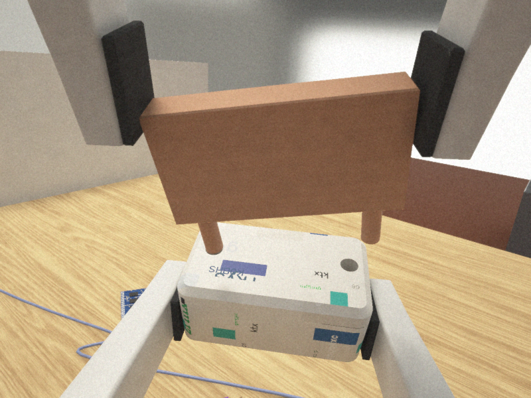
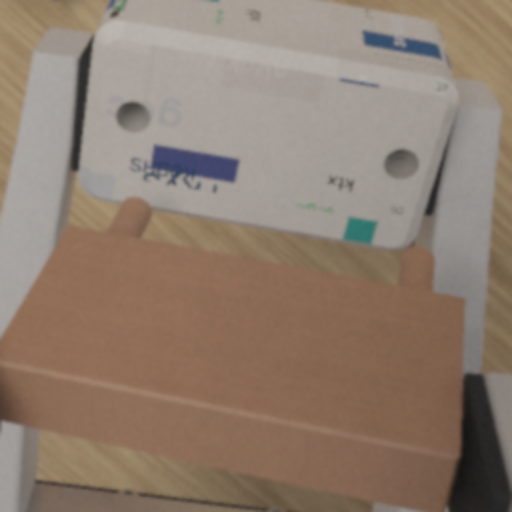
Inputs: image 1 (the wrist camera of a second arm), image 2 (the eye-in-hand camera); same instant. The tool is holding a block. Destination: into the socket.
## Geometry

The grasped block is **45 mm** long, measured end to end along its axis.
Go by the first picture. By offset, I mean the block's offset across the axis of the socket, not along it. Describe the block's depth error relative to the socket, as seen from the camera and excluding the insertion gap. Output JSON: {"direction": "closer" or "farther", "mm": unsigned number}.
{"direction": "closer", "mm": 8.4}
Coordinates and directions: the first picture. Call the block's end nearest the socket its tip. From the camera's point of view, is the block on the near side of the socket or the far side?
The near side.
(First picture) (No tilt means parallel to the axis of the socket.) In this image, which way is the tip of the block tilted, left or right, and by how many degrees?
Right, 9 degrees
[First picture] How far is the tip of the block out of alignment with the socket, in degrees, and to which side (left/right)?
9 degrees, right
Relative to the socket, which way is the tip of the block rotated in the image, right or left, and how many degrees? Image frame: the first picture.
Right, 9 degrees
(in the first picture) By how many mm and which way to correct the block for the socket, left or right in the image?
2.8 mm left
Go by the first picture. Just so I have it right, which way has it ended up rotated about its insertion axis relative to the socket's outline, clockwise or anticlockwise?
Anticlockwise
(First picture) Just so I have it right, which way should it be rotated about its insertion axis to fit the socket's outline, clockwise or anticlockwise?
Clockwise
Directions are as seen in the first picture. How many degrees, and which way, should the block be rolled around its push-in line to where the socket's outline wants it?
6° clockwise.
